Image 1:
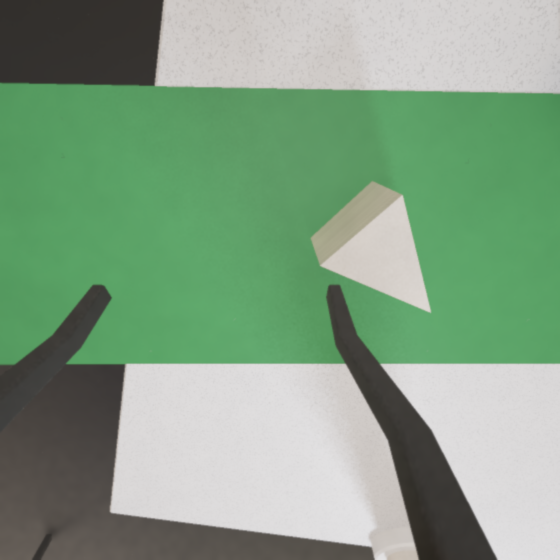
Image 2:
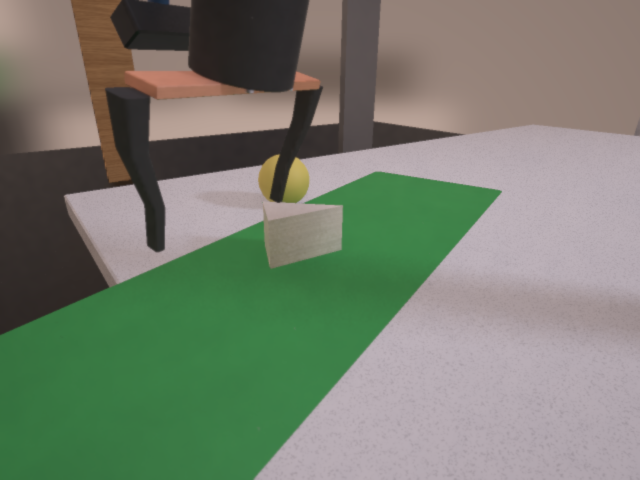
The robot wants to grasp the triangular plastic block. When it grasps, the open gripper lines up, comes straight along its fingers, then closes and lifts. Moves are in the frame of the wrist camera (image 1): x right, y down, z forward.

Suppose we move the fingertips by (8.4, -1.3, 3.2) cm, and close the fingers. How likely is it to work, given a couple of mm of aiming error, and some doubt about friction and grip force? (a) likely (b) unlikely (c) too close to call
a

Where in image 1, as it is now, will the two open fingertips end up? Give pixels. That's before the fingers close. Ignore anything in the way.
(283, 267) and (456, 267)

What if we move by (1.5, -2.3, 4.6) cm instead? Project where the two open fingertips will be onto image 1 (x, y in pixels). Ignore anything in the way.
(176, 253) and (336, 253)

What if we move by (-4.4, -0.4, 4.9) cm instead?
(90, 281) and (248, 281)
